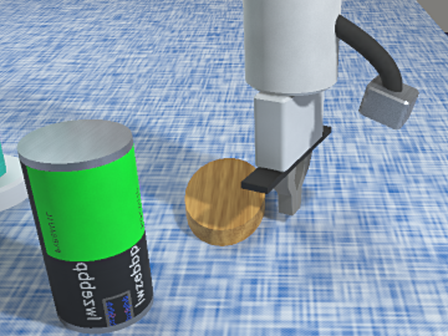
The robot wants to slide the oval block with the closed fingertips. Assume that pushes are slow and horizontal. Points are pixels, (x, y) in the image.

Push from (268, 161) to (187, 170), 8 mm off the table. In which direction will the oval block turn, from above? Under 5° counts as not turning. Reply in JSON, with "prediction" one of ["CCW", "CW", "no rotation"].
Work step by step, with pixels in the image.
In the image, it goes mostly left.
The center of mass is at (225, 197).
The push's line passes above the center of mass.
Pushing left, above the center of mass, turns it counterclockwise.
Answer: {"prediction": "CCW"}
